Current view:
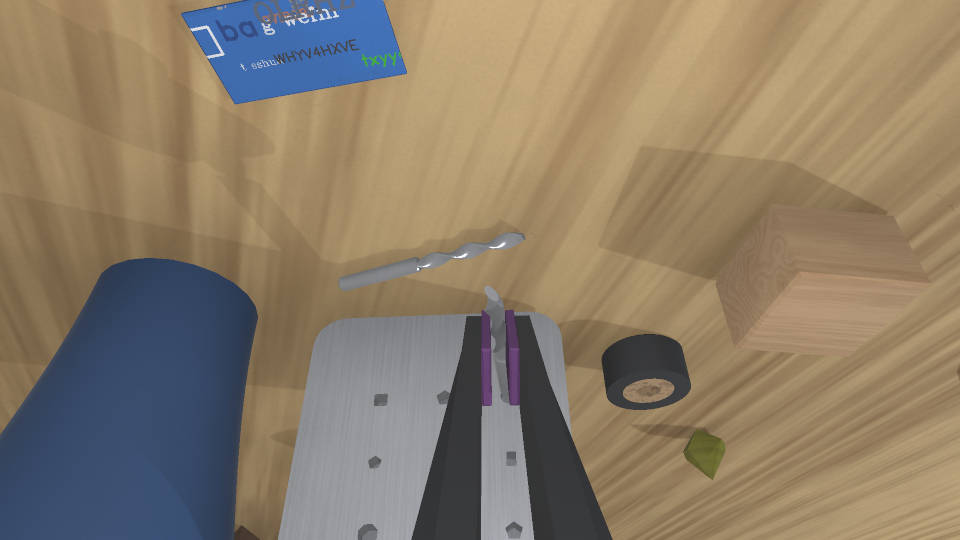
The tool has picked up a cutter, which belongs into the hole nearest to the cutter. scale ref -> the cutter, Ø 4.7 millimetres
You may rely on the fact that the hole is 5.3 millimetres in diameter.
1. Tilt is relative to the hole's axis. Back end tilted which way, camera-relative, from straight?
Toward the camera.

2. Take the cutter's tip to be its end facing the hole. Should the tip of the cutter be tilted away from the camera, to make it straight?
No

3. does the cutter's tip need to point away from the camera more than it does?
no

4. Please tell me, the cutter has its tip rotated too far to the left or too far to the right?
Too far to the right.

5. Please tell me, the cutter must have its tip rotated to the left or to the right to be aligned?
To the left.

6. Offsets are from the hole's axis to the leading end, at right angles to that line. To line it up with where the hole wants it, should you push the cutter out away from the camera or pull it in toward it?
Push out
